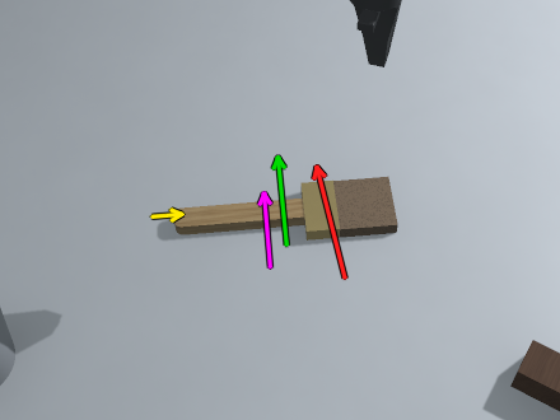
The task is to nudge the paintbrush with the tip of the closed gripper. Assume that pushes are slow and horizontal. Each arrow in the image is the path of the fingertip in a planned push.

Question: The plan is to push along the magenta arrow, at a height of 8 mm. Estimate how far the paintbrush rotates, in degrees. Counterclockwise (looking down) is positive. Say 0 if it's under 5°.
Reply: -25

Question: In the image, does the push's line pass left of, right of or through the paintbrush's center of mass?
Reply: Left of it

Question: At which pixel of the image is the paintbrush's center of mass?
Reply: [305, 211]

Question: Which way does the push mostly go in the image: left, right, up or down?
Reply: up

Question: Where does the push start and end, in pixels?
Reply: From [270, 266] to [264, 193]
